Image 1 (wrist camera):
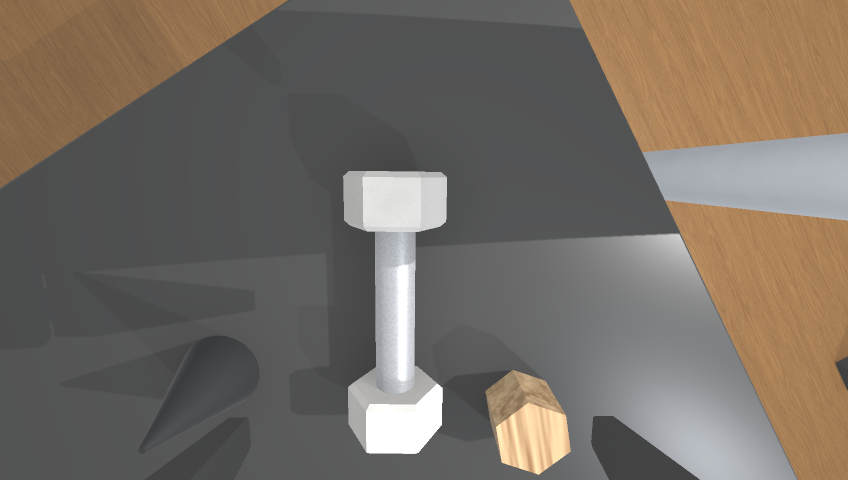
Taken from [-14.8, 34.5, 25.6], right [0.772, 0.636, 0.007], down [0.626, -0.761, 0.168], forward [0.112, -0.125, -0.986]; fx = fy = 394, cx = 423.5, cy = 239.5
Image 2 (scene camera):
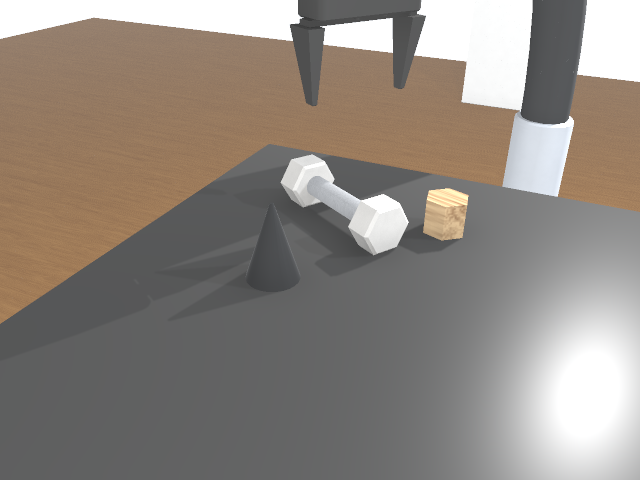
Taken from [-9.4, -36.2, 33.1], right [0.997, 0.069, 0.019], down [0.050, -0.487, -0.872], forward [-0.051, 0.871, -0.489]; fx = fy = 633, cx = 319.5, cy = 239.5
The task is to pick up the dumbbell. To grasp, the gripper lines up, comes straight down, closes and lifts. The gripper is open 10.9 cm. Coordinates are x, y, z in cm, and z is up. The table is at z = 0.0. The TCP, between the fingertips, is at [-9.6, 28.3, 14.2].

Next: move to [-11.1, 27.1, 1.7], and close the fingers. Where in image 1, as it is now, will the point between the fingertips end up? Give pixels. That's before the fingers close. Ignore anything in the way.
[390, 302]

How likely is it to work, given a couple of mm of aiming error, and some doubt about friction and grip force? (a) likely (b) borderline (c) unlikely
a
